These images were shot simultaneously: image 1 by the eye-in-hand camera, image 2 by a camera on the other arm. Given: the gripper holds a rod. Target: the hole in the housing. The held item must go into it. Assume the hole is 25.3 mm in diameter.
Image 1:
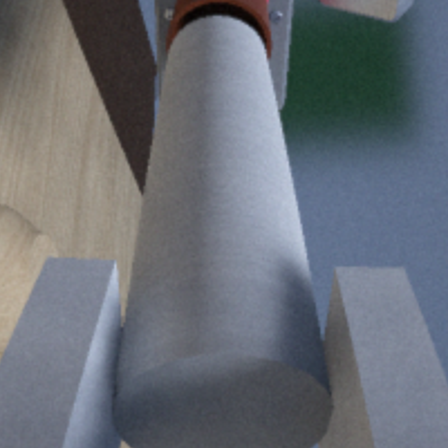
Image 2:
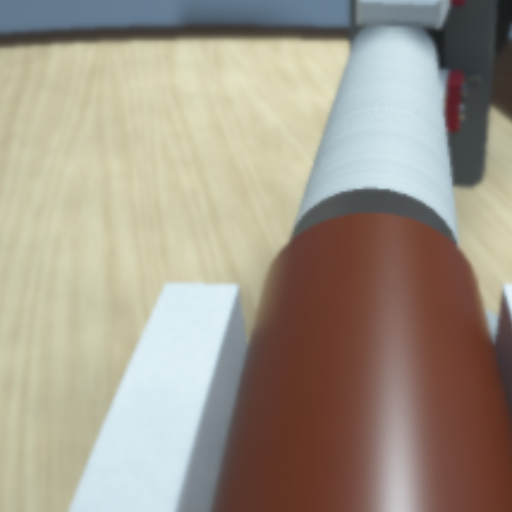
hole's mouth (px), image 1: (218, 46)
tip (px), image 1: (217, 62)
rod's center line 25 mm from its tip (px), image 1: (217, 108)
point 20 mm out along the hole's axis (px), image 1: (215, 81)
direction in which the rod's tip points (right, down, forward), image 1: [-0.02, -0.58, 0.81]
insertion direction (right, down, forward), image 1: [0.02, -0.63, 0.78]
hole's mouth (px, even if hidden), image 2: (370, 310)
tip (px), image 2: (373, 265)
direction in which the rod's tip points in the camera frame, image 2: [-0.06, 0.52, -0.85]
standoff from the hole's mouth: 10 mm
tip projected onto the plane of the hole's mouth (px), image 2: (373, 310)
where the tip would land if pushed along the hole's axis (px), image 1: (218, 45)

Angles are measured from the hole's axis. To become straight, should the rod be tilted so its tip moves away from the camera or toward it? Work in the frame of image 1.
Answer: It should be tilted so its tip moves toward the camera.

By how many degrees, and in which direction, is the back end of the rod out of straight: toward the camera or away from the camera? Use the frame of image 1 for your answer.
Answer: 3°, toward the camera

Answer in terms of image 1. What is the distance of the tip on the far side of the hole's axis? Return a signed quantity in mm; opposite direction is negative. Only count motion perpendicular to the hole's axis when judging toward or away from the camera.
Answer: 0

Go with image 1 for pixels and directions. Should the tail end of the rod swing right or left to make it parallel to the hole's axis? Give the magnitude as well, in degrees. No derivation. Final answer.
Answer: left, 2°

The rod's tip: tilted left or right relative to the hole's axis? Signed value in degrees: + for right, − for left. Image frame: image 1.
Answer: -2

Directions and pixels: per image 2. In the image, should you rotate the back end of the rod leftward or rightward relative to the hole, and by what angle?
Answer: Leftward, 3°

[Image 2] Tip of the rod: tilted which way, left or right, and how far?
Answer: 3° to the left

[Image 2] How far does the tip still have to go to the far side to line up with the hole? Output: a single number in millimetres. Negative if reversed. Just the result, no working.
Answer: 0
